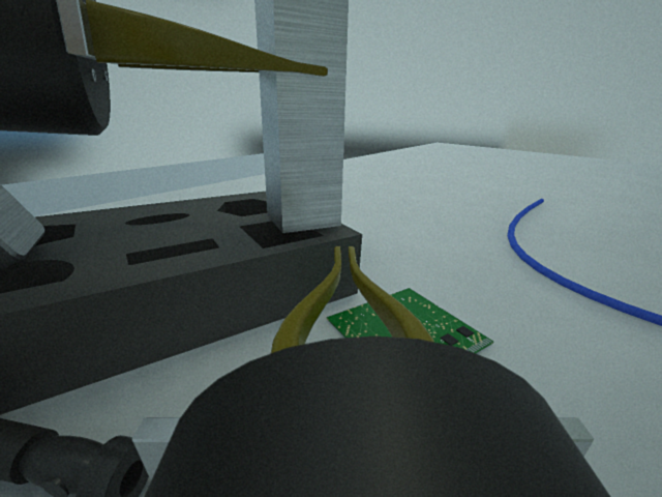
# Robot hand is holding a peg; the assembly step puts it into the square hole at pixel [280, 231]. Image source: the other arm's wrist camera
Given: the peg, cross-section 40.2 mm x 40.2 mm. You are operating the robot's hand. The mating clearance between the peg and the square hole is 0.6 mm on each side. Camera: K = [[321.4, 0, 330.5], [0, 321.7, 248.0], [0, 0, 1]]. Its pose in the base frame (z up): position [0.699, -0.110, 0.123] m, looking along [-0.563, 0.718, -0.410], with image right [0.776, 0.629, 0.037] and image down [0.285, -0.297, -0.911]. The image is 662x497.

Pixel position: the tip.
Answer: (302, 220)

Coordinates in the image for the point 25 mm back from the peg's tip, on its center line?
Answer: (302, 184)

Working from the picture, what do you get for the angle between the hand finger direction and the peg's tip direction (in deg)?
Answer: 86

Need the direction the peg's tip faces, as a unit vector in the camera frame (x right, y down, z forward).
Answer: [-0.02, 0.92, 0.39]

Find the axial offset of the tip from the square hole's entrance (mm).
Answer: 2

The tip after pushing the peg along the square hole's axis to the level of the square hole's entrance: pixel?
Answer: (302, 223)

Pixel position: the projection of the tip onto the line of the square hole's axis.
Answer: (280, 227)

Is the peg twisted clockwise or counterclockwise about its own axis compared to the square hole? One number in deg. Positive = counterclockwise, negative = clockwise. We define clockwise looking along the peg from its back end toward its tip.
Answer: -9

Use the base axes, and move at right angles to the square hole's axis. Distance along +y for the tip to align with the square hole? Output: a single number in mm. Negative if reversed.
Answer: -21

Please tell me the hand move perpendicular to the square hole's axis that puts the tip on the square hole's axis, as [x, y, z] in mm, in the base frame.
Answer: [-0.1, -21.0, 0.0]

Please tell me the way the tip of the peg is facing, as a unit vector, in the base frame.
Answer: [0.03, -0.01, -1.00]

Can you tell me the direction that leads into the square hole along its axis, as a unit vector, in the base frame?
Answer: [0.00, 0.00, -1.00]

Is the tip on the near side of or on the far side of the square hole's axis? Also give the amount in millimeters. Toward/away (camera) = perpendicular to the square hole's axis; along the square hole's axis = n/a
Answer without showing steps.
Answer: 15 mm to the far side

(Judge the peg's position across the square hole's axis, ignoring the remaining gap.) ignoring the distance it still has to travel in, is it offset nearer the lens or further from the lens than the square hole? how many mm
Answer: further from the lens, 15 mm

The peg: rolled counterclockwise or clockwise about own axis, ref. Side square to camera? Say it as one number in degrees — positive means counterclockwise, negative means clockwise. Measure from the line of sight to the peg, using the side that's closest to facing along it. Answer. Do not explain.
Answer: 19

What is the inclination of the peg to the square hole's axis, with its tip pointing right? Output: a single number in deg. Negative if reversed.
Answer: 1

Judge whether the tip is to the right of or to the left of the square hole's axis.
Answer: right

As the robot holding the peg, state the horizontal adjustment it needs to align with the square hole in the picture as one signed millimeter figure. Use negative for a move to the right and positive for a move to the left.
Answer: +15 mm

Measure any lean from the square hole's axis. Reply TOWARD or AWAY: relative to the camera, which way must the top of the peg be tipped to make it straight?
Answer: TOWARD

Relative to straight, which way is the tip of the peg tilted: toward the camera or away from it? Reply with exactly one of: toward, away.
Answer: toward
